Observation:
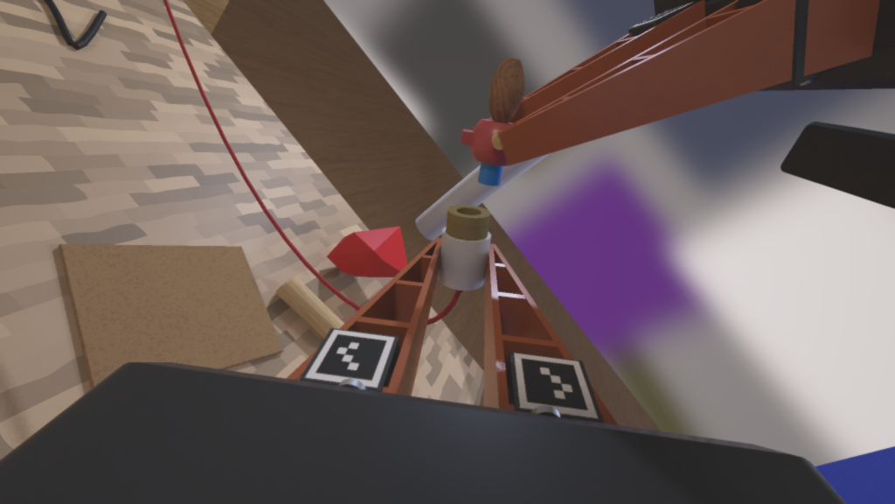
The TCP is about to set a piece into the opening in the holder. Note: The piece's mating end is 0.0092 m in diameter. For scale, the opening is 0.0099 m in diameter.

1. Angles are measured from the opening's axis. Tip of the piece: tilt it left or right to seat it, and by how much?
Right by 3°
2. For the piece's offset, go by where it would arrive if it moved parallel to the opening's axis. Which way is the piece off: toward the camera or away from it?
Away from the camera, 3 mm.
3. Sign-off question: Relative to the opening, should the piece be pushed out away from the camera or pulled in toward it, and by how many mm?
In toward the camera, 3 mm
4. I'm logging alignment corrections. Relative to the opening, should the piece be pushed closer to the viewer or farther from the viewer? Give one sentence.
It should be pushed closer to the viewer.
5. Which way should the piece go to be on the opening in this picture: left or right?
left
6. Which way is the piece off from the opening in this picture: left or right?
right
